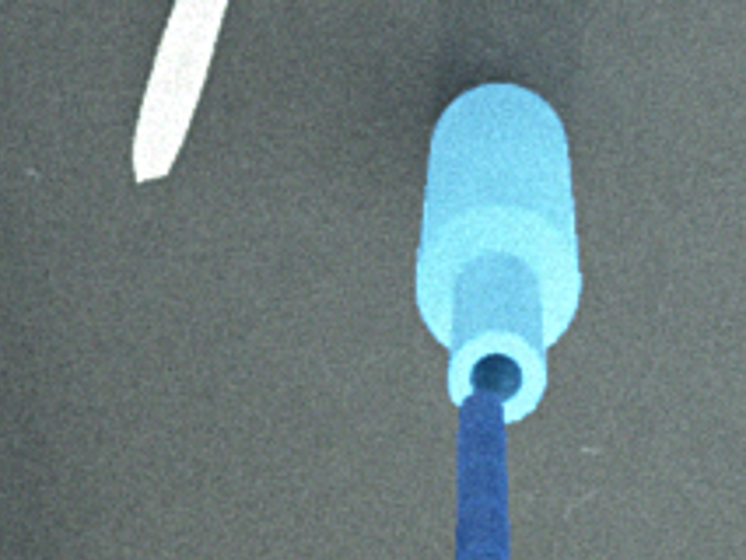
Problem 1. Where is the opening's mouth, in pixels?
(496,378)
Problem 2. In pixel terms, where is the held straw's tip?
(481,412)
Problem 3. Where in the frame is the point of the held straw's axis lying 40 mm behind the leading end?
(482,544)
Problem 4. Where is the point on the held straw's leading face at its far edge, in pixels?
(481,434)
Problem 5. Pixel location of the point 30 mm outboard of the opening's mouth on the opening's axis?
(495,476)
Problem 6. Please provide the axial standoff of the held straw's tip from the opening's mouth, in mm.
9.6 mm
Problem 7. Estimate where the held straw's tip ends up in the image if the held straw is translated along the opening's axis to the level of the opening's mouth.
(482,383)
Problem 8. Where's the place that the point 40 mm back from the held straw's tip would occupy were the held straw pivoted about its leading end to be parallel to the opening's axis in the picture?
(477,557)
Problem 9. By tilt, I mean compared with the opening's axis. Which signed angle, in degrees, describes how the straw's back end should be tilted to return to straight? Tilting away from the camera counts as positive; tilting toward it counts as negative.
+2°
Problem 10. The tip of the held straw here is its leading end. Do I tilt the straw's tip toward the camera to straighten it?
Yes.
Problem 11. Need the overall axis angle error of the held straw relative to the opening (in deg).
2°
